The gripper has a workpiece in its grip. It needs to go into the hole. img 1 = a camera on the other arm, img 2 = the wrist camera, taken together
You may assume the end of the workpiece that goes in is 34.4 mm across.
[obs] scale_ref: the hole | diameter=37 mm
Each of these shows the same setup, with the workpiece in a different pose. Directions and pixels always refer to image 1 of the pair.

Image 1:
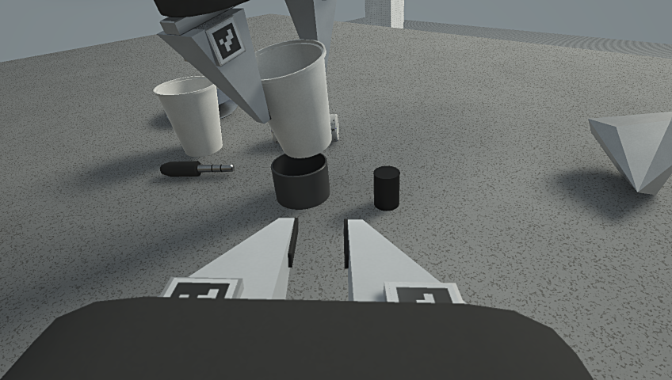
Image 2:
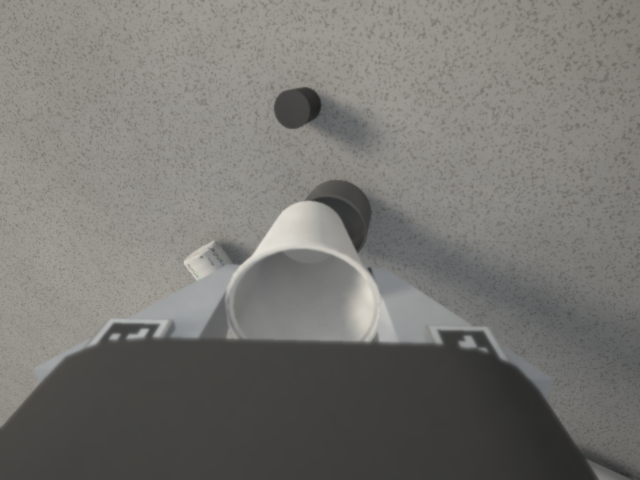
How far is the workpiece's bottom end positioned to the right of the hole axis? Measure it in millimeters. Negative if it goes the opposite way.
7.4

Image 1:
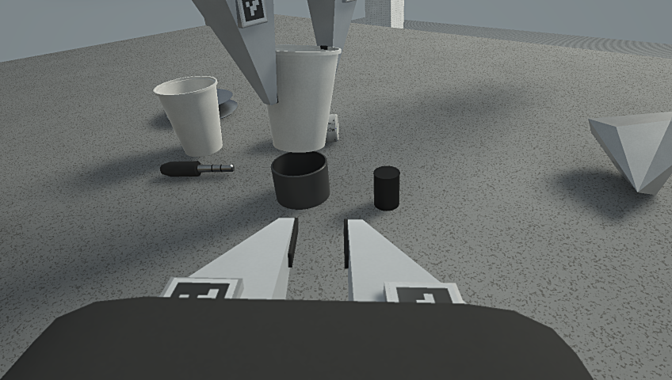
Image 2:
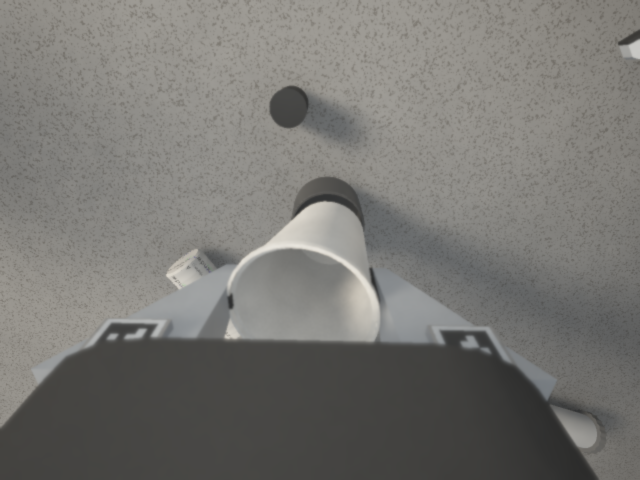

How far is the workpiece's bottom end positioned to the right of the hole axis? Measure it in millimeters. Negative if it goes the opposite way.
1.9

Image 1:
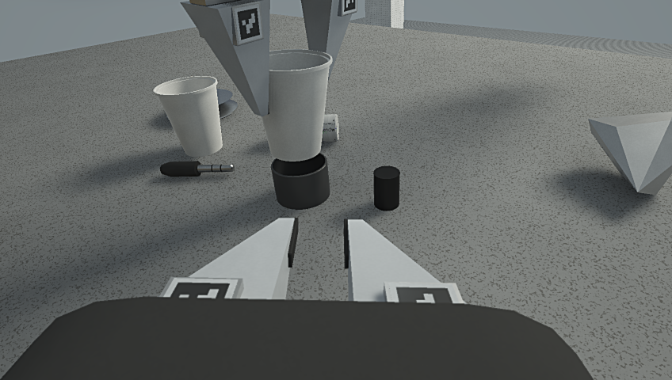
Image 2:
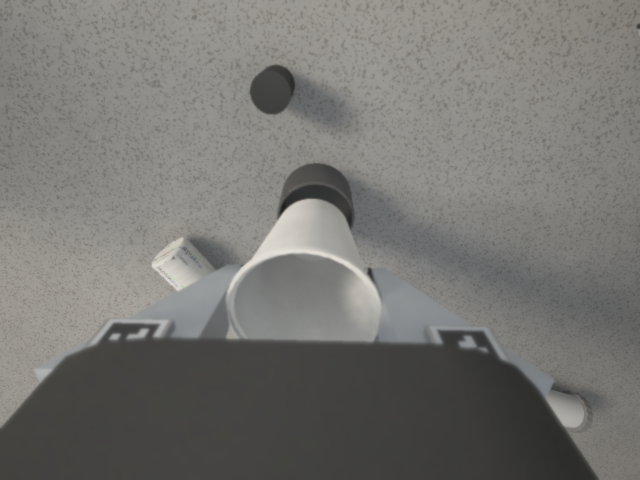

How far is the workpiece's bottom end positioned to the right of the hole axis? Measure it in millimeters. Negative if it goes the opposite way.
-0.9

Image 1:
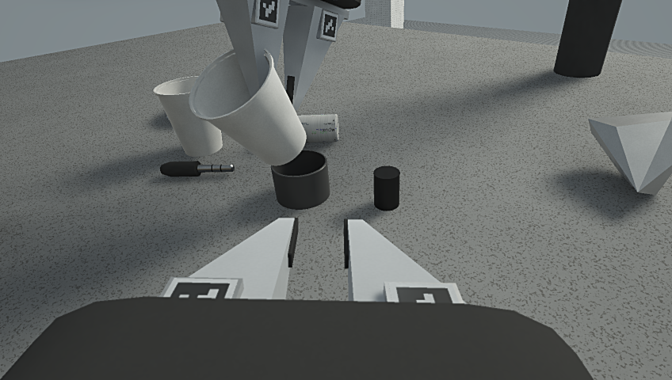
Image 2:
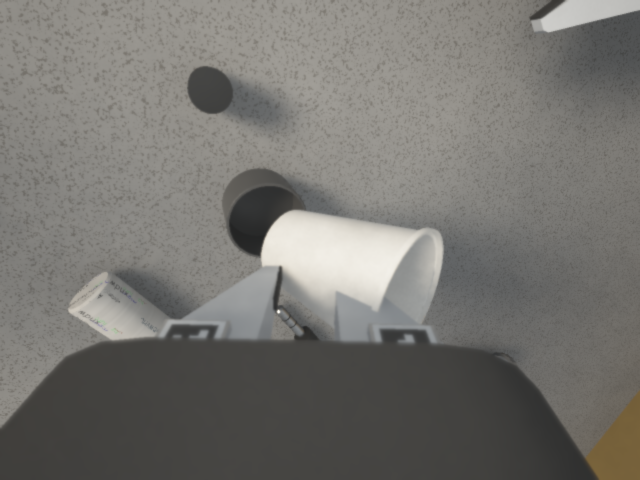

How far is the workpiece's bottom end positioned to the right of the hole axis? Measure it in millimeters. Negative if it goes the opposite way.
-8.9
